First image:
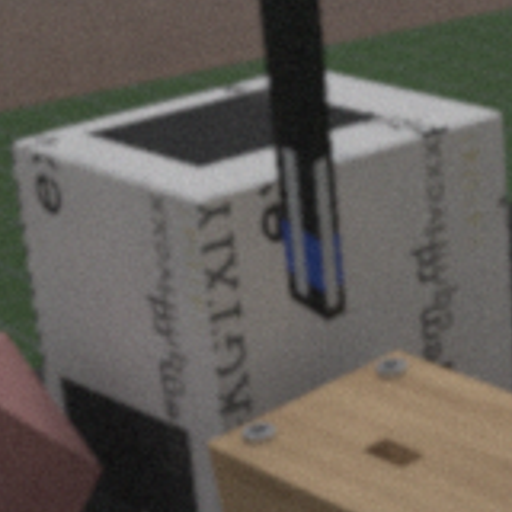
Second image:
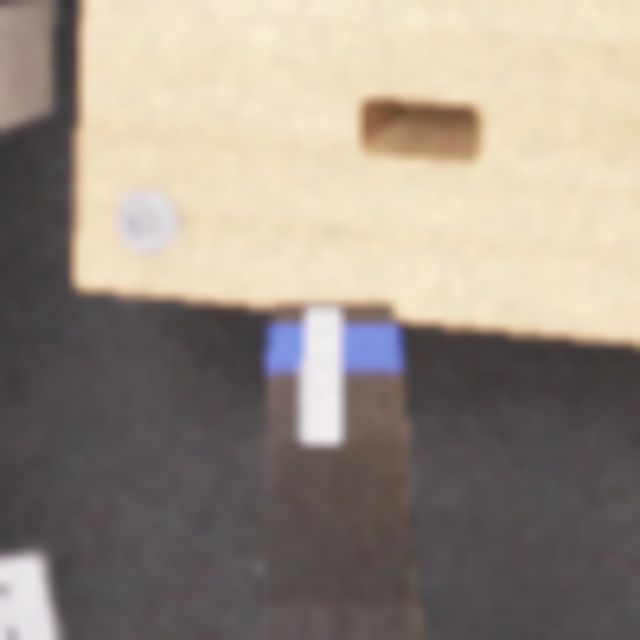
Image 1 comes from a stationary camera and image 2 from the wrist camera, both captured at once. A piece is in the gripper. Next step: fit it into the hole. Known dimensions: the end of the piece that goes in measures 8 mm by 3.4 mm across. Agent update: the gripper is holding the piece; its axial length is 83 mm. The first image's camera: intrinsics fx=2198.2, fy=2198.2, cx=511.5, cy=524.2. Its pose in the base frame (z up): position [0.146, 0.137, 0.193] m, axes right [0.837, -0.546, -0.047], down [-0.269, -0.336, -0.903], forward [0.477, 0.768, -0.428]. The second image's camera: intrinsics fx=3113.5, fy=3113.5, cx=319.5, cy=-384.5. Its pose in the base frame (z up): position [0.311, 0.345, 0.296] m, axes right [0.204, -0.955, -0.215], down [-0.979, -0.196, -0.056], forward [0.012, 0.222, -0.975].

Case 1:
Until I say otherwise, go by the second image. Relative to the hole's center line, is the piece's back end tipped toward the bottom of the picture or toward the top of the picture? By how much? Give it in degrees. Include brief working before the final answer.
Tip at (334, 324)
30 mm back along its center line: (337, 512)
If it were straight, that would be at (217, 474)
The difference has a component of 34.0 px toward the bottom of the picture
At about 17.85 px/mm, that's 34.0 / 17.85 = 1.9 mm
Its back end leans asin(1.9 / 30) = 4° that way, so its tip points toward the top of the picture
Answer: 4 degrees down
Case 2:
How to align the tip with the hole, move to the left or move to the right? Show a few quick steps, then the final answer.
Tip at (334, 324), hole at (419, 130)
Gap along the axis ≈ 24.8 mm
Pushed straight in, it lands at (408, 229)
Its miss has a component of 11.3 px to the left
Scale that way ≈ 13.62 px/mm
Offset = 11.3 / 13.62 = 0.8 mm
Answer: Right
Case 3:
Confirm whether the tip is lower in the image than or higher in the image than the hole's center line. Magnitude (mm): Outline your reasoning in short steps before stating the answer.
Tip at (334, 324), hole at (419, 130)
Gap along the axis ≈ 24.8 mm
Pushed straight in, it lands at (408, 229)
Its miss has a component of 99.7 px toward the bottom of the picture
Scale that way ≈ 13.69 px/mm
Offset = 99.7 / 13.69 = 7.3 mm
Answer: 7.3 mm lower
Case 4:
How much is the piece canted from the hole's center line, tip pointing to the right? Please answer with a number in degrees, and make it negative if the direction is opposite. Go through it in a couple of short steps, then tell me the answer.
Tip at (334, 324)
30 mm back along its center line: (337, 512)
If it were straight, that would be at (217, 474)
The difference has a component of 116.7 px to the right
At about 17.72 px/mm, that's 116.7 / 17.72 = 6.6 mm
Its back end leans asin(6.6 / 30) = 13° that way, so its tip points to the left
Answer: -13
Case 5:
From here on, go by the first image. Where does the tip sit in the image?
(318, 306)
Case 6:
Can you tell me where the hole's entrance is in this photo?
(393, 452)
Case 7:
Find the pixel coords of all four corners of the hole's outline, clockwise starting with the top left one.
(360, 450), (385, 437), (427, 455), (402, 468)
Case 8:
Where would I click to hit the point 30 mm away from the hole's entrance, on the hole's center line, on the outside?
(357, 251)
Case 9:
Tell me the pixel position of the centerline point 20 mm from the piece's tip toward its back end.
(305, 174)
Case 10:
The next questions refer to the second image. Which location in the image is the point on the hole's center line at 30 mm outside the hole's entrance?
(329, 233)
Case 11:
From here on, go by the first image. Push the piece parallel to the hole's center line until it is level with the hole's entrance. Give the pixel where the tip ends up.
(349, 473)
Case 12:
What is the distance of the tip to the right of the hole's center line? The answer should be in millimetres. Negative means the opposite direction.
-6.4
